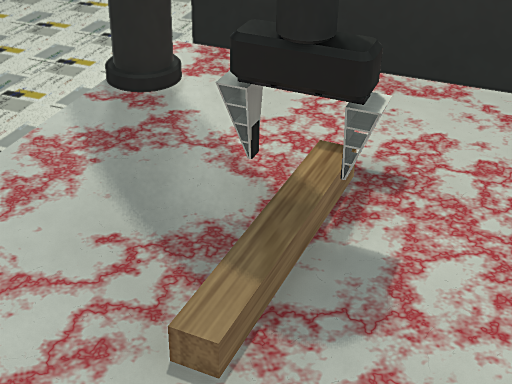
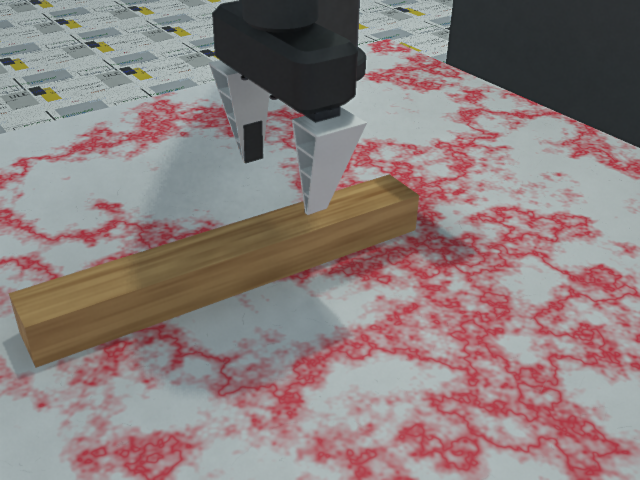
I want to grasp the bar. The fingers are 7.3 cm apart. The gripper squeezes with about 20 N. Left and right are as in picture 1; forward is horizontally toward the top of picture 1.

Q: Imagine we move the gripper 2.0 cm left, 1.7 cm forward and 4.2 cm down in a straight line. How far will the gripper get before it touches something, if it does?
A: About 3.7 cm
